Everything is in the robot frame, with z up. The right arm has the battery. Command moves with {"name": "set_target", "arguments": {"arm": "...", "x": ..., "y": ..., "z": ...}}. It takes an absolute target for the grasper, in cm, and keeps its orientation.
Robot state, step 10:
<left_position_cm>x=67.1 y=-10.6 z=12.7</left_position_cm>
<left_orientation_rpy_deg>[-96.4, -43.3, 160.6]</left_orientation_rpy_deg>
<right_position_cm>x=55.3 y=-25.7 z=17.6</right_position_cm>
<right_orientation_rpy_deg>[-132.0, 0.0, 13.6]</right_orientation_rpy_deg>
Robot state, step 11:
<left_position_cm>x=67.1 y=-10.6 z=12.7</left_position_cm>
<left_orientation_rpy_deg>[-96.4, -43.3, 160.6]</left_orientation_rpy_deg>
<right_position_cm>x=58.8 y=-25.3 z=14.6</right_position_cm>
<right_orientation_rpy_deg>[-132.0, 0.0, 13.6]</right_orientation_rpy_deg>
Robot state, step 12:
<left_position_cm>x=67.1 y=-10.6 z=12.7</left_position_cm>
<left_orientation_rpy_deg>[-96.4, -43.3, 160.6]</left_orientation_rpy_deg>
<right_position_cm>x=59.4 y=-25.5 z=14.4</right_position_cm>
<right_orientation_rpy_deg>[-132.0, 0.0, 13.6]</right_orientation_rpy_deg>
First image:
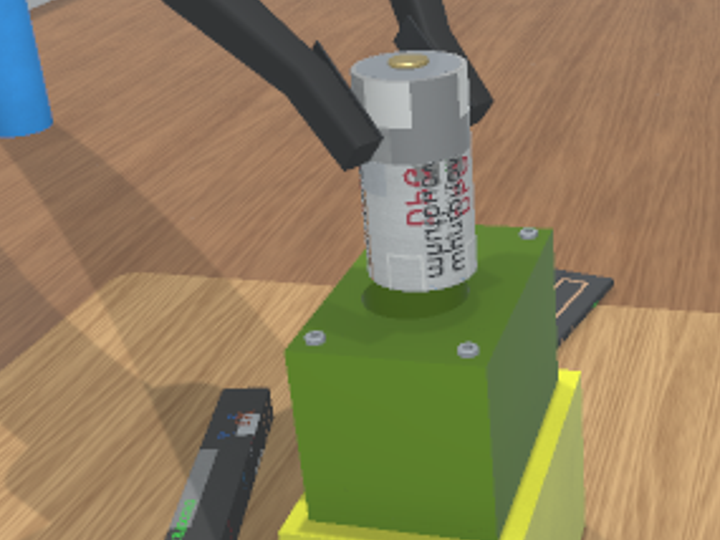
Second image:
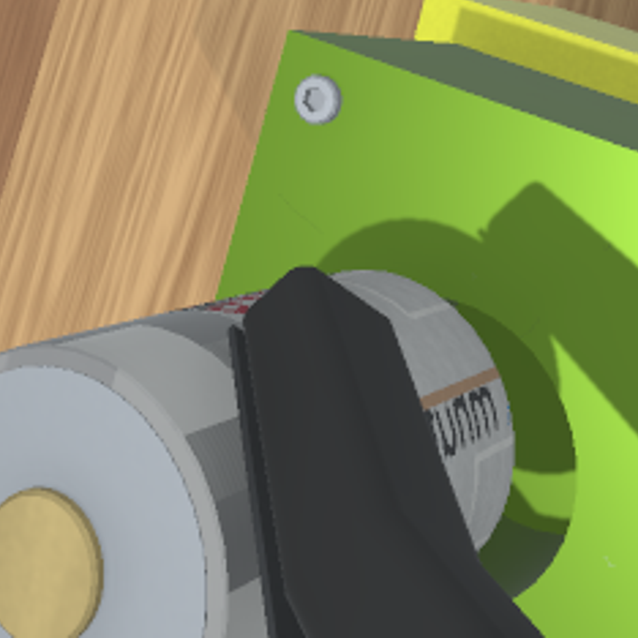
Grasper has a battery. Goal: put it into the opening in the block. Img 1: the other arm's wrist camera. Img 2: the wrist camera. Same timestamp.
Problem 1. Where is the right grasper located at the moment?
x=59.4 y=-25.5 z=14.4
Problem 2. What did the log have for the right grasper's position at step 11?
x=58.8 y=-25.3 z=14.6
